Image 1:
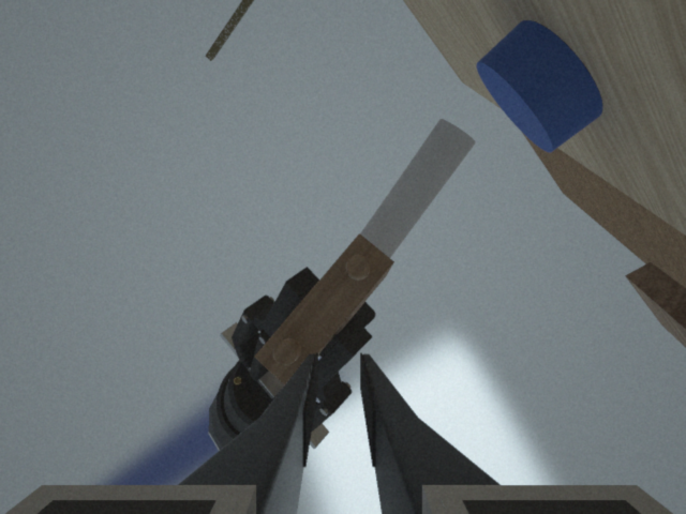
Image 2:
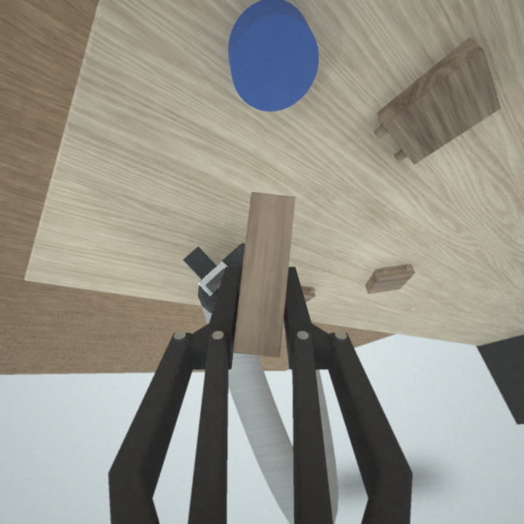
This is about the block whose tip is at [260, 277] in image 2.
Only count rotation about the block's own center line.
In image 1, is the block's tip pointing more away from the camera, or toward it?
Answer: toward

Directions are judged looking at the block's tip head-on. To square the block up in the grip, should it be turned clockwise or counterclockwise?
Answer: clockwise
